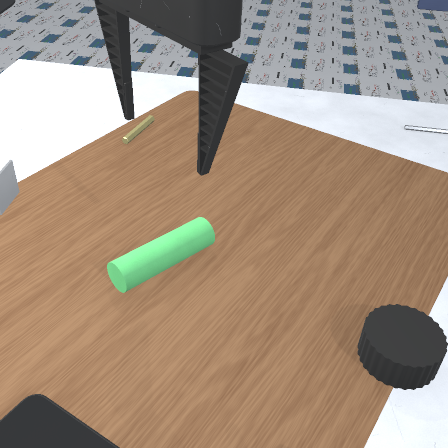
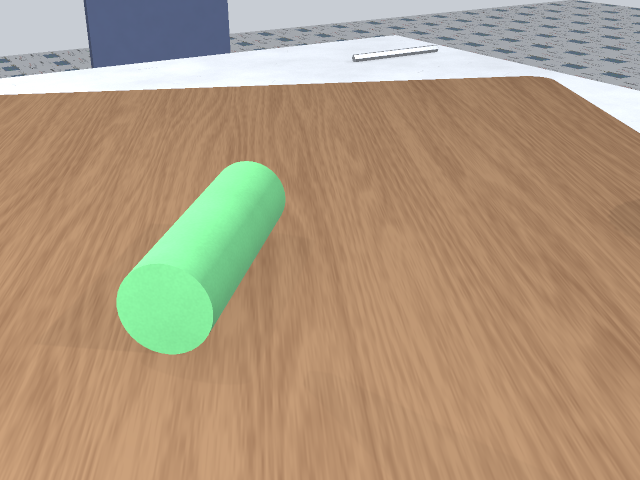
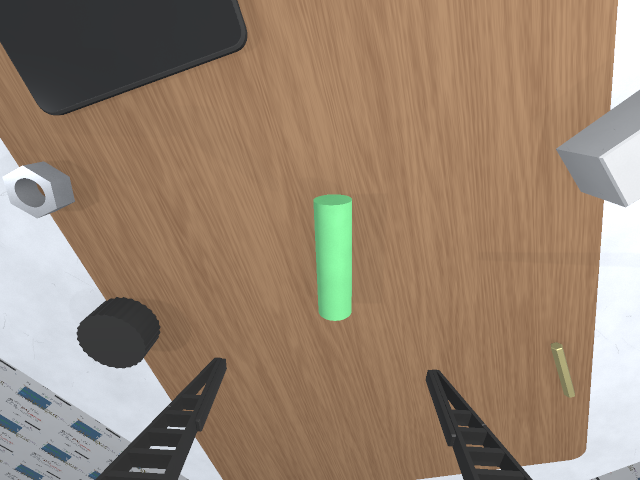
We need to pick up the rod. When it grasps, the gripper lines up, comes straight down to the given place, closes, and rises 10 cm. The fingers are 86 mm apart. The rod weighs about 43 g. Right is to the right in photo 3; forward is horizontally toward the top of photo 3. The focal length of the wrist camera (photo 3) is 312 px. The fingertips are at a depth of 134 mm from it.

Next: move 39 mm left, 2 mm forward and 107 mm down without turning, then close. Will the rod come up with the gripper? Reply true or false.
false

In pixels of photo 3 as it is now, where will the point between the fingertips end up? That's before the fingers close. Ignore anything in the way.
(275, 253)

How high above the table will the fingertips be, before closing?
9 mm

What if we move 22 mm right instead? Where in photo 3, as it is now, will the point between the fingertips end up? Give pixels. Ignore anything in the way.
(377, 370)

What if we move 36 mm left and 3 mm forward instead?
(241, 360)
